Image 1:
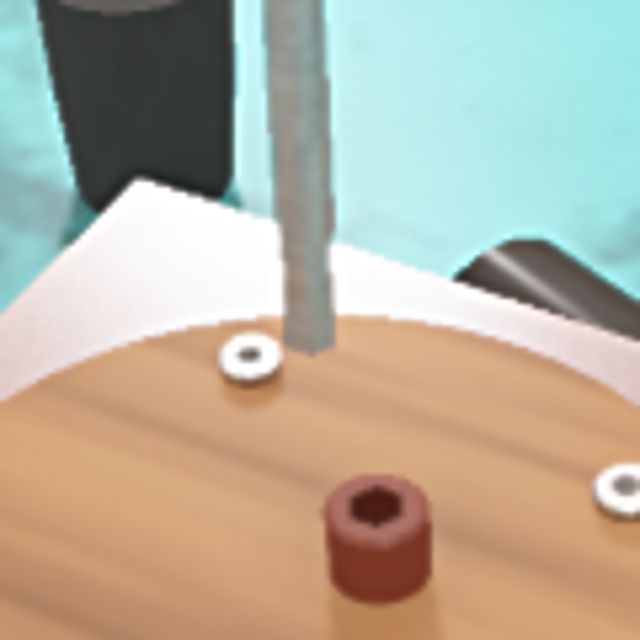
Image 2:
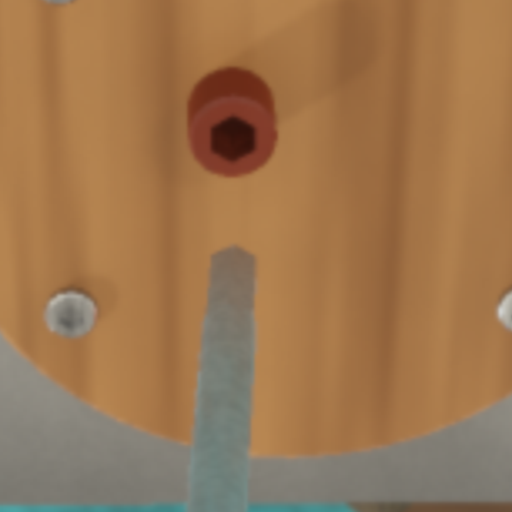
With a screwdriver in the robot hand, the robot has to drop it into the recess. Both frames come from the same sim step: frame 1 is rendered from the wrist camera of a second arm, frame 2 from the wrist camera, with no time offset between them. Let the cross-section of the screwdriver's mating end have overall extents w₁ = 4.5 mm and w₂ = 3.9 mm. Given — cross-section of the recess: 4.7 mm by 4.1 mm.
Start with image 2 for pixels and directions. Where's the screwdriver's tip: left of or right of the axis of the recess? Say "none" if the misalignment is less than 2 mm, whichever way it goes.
none
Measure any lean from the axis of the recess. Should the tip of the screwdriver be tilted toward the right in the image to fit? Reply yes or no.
no
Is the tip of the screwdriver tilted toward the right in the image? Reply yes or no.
yes
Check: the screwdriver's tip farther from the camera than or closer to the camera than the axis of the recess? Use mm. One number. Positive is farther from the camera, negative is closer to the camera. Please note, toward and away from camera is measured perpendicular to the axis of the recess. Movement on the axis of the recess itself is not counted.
4.9
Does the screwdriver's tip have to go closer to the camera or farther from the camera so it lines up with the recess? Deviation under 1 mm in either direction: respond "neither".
Closer
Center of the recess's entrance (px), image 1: [376, 506]
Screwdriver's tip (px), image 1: [310, 340]
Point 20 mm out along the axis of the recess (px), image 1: [362, 300]
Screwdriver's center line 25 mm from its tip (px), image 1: [295, 47]
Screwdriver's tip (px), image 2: [233, 265]
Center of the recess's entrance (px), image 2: [232, 139]
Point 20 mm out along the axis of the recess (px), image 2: [239, 248]
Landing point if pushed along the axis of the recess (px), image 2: [229, 188]
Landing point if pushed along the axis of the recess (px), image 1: [322, 483]
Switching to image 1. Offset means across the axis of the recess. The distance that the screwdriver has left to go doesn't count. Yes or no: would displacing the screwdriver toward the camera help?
Yes
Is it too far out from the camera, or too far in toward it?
Too far out from the camera, 2.9 mm.
